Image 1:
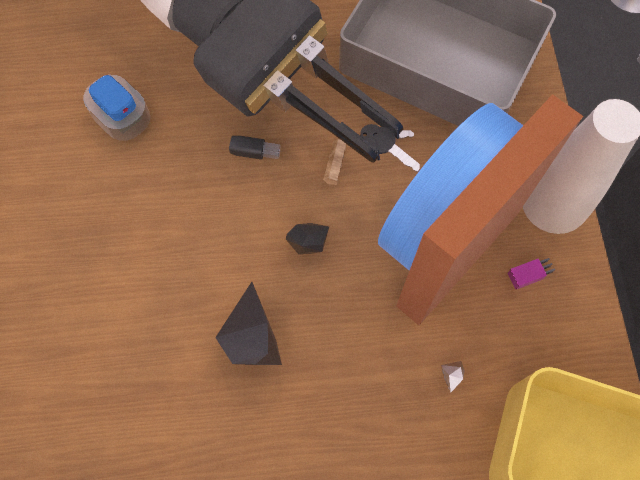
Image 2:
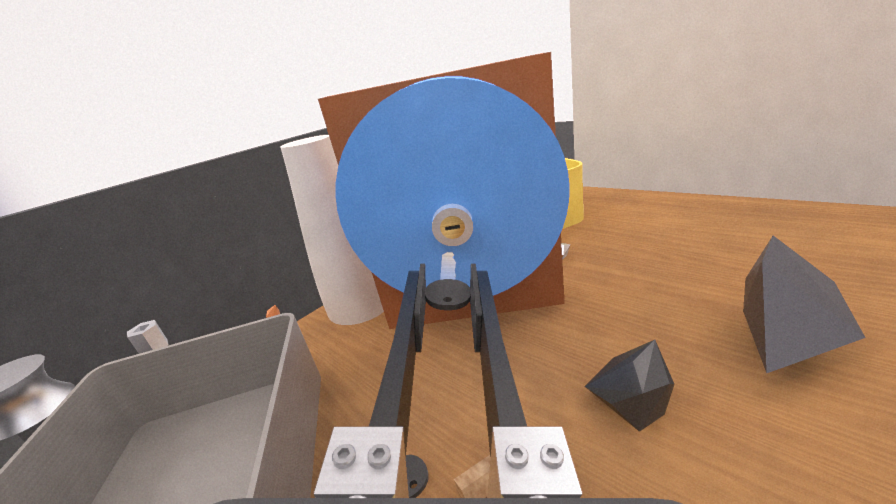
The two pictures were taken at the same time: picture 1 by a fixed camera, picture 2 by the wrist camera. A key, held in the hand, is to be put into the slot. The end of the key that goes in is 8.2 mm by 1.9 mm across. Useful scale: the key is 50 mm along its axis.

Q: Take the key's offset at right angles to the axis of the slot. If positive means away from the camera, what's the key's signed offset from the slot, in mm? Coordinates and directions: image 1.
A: +11 mm
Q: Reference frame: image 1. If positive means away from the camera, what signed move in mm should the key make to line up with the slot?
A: -11 mm
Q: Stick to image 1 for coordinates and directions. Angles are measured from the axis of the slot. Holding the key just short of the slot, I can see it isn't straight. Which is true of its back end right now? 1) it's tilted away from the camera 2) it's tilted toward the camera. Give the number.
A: 1
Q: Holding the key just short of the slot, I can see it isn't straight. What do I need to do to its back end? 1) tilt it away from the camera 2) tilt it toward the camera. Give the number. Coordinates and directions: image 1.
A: 2
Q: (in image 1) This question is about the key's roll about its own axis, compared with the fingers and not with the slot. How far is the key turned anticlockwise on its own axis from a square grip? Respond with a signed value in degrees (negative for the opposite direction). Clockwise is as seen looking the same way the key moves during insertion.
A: 0
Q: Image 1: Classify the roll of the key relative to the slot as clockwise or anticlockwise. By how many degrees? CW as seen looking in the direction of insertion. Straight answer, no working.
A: clockwise, 10 deg
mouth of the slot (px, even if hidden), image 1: [428, 176]
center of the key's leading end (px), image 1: [418, 170]
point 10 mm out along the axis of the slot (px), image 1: [418, 168]
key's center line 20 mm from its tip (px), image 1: [399, 154]
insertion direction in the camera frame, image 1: [0.74, 0.63, -0.24]
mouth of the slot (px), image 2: [452, 227]
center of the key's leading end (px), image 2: [449, 253]
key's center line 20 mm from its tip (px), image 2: [448, 272]
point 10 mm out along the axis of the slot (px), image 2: [452, 234]
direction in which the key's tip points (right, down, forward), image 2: [0.03, -0.48, 0.88]
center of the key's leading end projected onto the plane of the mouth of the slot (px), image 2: [449, 245]
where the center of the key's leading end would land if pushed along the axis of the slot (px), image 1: [429, 179]
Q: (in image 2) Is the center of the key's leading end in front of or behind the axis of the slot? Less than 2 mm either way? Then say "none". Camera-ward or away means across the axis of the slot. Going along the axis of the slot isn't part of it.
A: behind
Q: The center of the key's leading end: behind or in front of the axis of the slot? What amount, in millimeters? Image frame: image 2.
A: behind, 11 mm
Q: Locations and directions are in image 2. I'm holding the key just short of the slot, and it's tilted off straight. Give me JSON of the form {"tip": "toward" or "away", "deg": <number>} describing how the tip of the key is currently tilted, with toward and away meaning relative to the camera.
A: {"tip": "toward", "deg": 2}
